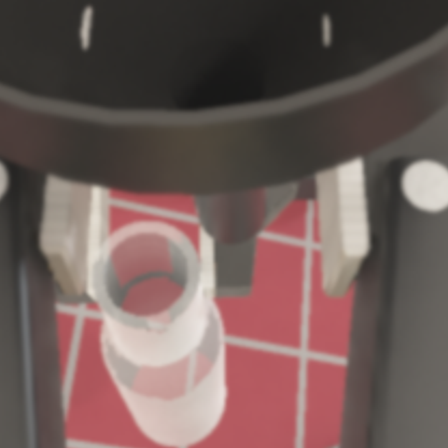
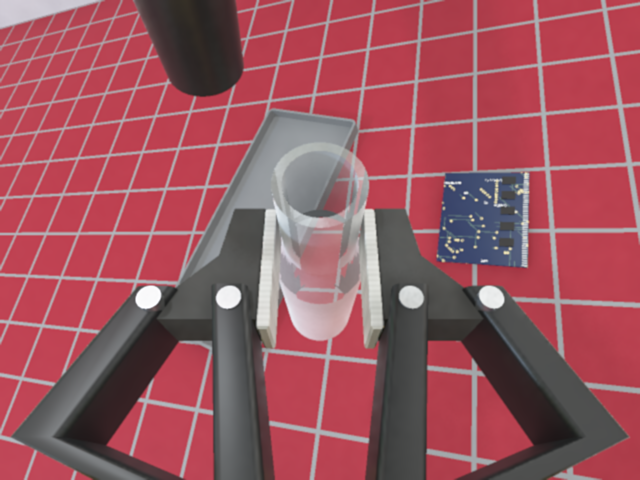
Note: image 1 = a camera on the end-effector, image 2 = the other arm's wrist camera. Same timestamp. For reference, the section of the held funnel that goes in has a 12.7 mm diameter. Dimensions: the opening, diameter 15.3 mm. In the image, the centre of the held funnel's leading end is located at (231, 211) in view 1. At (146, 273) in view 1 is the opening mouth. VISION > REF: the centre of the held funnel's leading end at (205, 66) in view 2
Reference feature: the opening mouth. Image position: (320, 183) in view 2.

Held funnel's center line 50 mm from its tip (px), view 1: (212, 30)
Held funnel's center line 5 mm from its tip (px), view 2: (196, 34)
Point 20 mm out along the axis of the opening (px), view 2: (320, 116)
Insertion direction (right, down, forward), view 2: [0.00, 0.38, 0.92]
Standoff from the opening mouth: 29.3 mm
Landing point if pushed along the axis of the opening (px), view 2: (243, 180)
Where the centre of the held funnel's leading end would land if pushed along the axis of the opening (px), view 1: (231, 272)

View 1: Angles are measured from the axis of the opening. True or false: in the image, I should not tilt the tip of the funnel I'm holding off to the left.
False

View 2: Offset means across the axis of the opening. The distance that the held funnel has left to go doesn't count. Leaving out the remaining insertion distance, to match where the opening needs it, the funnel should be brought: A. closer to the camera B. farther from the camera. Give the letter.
A

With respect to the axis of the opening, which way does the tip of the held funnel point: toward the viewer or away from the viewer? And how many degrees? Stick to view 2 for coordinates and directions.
Away, 1°

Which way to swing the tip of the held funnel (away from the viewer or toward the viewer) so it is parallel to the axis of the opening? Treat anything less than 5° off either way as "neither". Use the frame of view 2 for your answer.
neither
